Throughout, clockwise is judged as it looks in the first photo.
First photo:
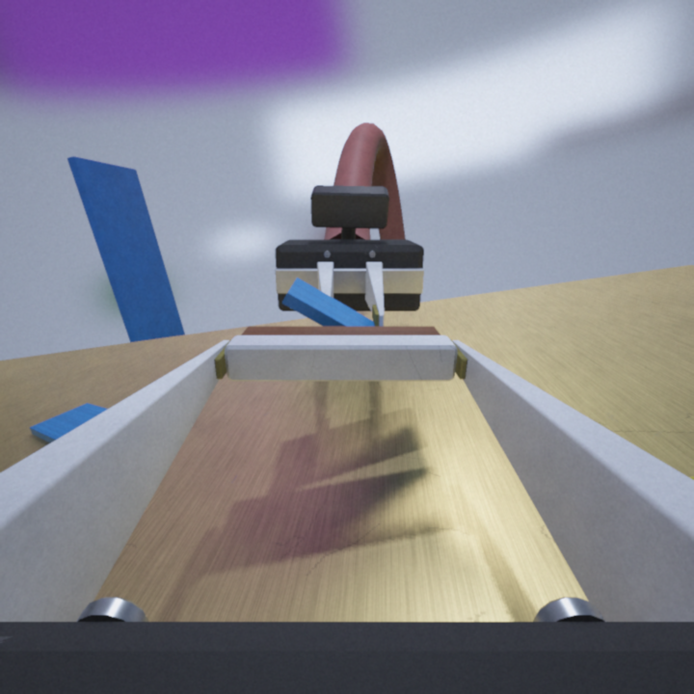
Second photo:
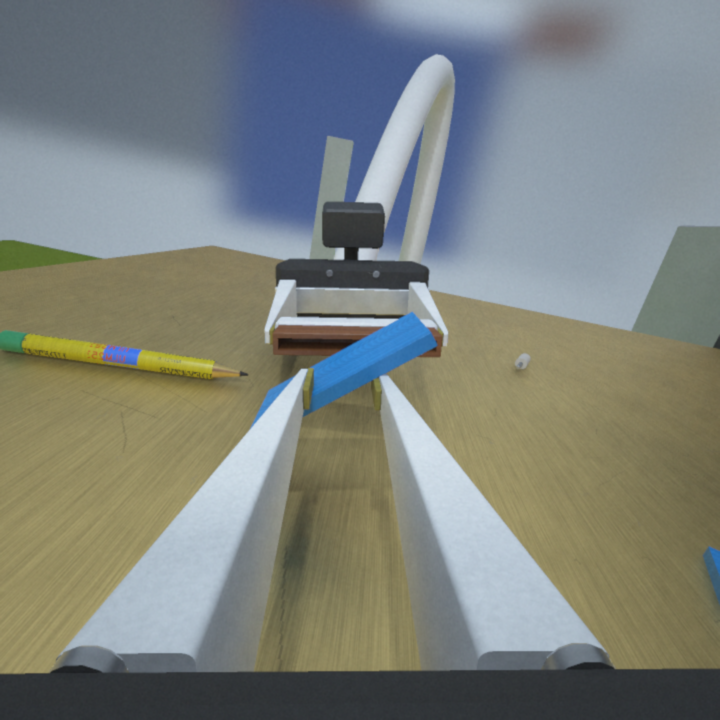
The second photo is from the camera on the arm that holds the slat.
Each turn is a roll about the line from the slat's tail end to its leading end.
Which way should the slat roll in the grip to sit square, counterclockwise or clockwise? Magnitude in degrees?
31° counterclockwise
